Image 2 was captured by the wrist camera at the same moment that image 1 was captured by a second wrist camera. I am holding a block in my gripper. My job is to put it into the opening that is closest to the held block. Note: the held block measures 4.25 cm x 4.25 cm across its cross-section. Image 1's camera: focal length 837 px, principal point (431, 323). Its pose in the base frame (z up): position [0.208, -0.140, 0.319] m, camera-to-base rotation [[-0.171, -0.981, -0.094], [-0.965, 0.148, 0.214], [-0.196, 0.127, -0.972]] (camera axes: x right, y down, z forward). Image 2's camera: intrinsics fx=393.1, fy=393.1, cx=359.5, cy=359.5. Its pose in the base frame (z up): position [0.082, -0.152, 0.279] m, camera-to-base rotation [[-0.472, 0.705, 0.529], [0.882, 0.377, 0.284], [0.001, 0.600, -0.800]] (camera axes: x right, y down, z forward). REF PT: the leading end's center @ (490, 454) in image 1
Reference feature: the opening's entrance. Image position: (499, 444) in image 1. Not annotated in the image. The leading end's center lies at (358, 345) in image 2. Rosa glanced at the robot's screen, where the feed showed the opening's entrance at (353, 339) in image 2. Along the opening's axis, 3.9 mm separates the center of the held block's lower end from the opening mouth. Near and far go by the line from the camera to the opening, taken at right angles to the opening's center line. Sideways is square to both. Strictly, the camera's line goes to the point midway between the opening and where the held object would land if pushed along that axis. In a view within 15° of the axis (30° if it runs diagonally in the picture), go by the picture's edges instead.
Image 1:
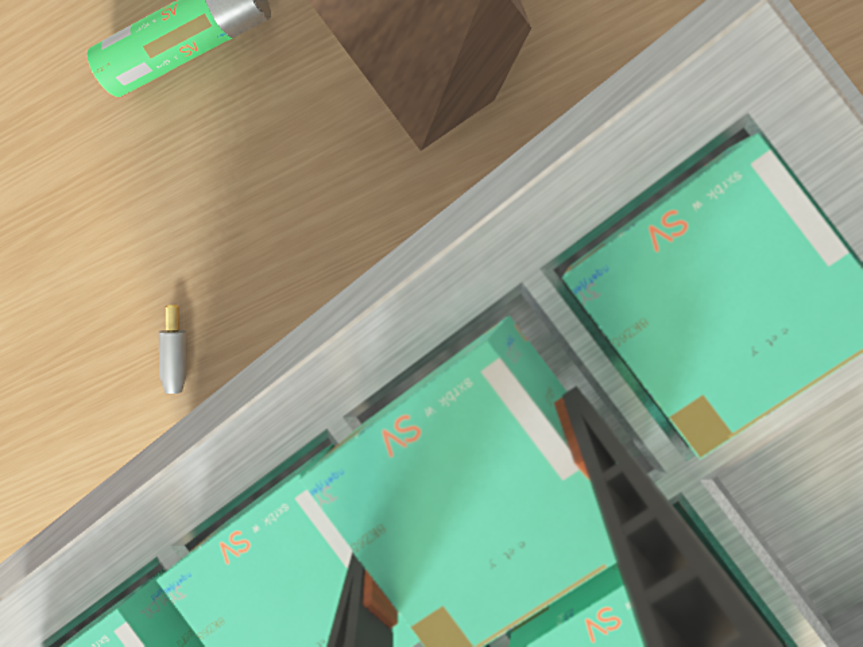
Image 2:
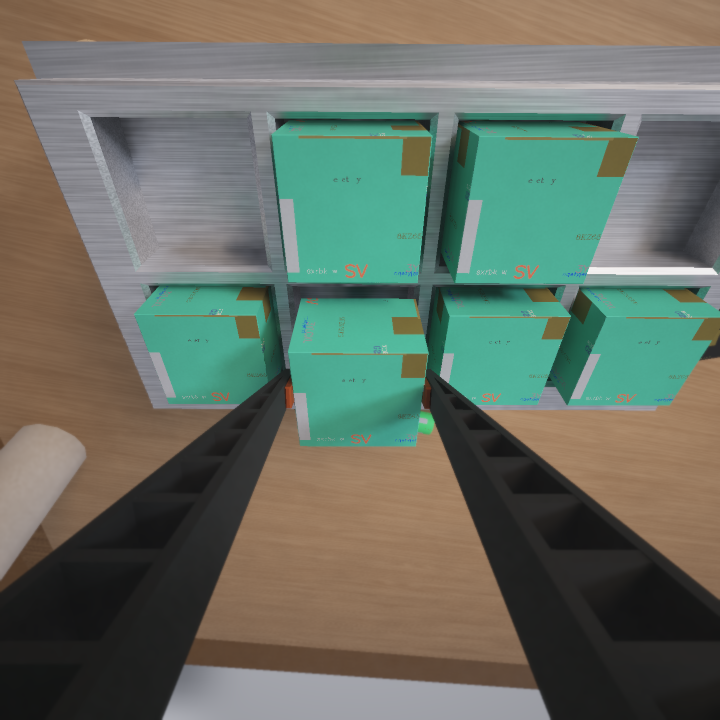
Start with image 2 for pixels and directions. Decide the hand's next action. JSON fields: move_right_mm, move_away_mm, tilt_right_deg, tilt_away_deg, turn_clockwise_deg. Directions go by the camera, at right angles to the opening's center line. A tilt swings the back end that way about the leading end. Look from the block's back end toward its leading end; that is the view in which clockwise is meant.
{"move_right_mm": -1.9, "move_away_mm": 0.0, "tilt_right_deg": 0, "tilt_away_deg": 0, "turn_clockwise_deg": 0}
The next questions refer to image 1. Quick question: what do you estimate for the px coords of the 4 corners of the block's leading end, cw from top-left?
(354, 430), (509, 314), (634, 480), (471, 587)
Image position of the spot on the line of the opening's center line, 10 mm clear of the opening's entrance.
(493, 457)
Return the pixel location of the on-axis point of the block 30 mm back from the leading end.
(468, 502)
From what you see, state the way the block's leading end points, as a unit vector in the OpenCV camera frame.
[0.20, -0.13, 0.97]
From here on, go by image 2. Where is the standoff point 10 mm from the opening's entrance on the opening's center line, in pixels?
(353, 354)
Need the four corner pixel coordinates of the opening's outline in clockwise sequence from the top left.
(291, 288), (415, 289), (405, 383), (302, 382)
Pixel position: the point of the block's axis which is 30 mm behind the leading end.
(358, 395)
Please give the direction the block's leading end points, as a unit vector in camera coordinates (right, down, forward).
[0.00, -0.60, 0.80]
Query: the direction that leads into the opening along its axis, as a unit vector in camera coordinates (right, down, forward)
[0.00, -0.60, 0.80]
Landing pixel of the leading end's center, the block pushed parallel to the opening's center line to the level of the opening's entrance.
(358, 339)
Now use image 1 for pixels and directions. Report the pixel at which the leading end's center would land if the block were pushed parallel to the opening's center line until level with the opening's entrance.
(492, 449)
